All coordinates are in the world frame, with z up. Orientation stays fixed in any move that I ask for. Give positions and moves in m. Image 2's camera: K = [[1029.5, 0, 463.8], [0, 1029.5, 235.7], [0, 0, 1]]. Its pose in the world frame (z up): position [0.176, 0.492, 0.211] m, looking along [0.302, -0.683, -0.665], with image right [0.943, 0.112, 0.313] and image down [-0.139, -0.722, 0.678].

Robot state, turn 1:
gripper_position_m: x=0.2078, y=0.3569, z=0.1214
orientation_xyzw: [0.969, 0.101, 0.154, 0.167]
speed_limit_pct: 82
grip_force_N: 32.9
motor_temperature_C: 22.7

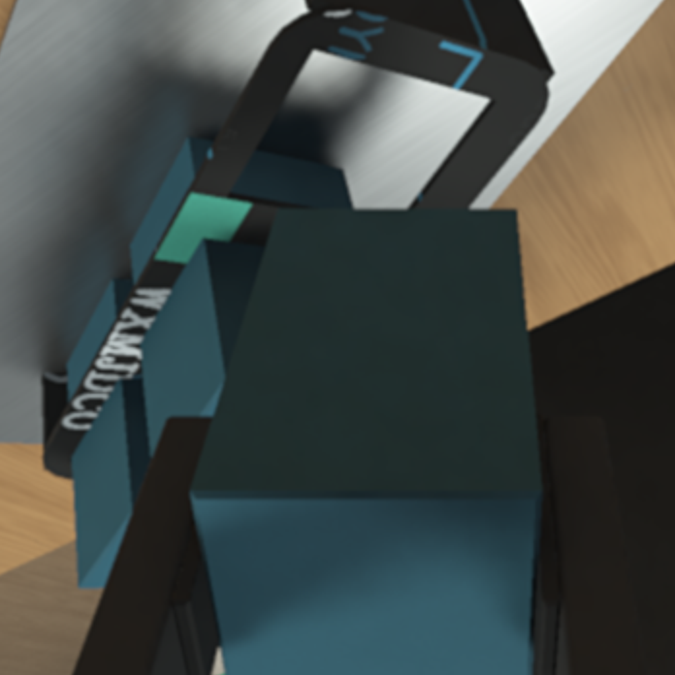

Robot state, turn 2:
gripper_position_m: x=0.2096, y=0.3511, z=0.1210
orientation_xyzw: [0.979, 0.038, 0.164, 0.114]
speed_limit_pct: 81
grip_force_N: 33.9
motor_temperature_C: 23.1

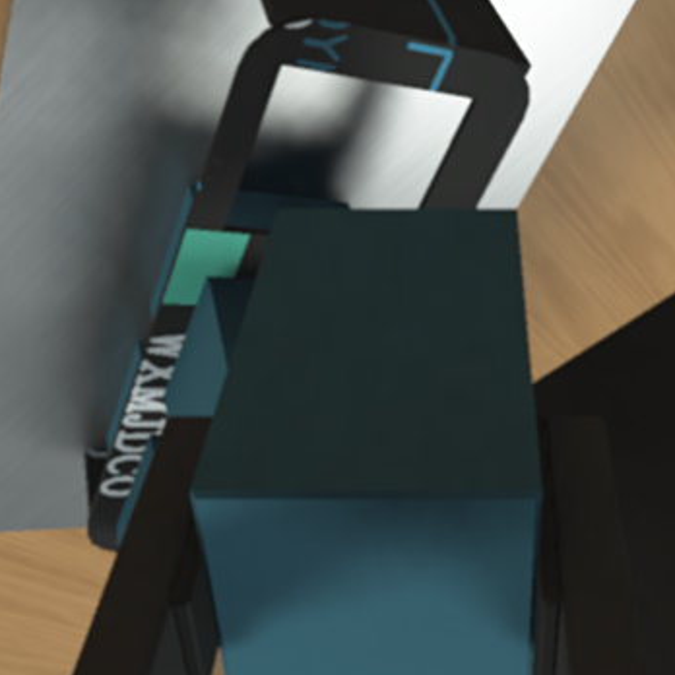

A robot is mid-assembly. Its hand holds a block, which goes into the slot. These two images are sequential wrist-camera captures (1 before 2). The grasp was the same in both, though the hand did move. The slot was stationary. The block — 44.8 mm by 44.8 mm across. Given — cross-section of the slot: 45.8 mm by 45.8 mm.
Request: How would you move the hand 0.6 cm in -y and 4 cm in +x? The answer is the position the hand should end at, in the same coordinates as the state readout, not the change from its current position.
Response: x=0.2496, y=0.3451, z=0.1210

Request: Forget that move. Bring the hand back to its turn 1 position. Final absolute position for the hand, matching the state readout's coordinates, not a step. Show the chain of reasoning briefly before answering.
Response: Now at x=0.2096, y=0.3511, z=0.1210
Move by x=-0.0018, y=0.0058, z=0.0004
x: 0.2096 - 0.0018 = 0.2078
y: 0.3511 + 0.0058 = 0.3569
z: 0.1210 + 0.0004 = 0.1214
=> x=0.2078, y=0.3569, z=0.1214

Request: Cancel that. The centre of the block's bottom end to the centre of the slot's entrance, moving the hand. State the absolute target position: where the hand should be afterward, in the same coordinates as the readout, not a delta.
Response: x=0.2091, y=0.3521, z=0.0789
